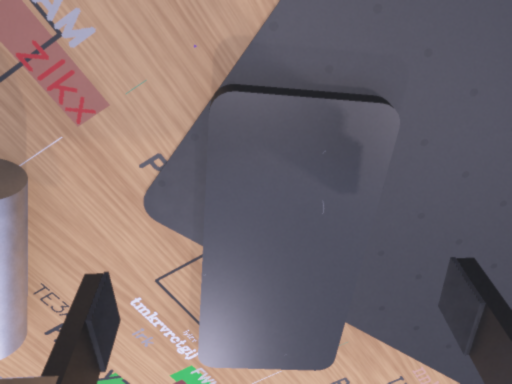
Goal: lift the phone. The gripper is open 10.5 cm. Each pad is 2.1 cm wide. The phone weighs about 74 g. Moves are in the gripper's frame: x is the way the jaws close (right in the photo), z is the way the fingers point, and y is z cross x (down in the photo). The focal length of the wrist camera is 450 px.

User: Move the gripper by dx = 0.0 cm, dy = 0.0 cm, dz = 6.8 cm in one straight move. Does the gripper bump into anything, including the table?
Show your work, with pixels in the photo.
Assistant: Path of the gripper's tip: [280, 288] to [267, 183]
Height above the table: 5.6 cm to -1.2 cm
After 5.6 cm, a finger hits the table at [397, 171].
Answer: Yes.

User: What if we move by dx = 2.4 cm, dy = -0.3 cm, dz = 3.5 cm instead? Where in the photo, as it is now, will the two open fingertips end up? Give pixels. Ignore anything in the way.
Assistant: [197, 222] and [469, 211]

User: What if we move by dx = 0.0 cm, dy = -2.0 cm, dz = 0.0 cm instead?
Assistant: [103, 246] and [456, 231]
